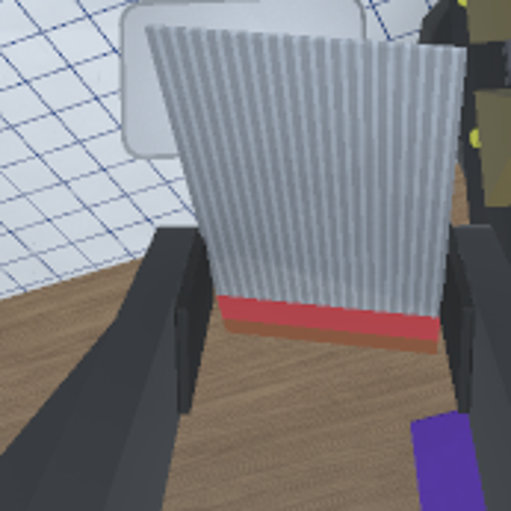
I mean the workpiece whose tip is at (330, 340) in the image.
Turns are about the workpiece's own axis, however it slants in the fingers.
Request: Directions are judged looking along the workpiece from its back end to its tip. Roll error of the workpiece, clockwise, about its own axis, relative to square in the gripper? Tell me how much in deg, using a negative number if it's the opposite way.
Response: 7
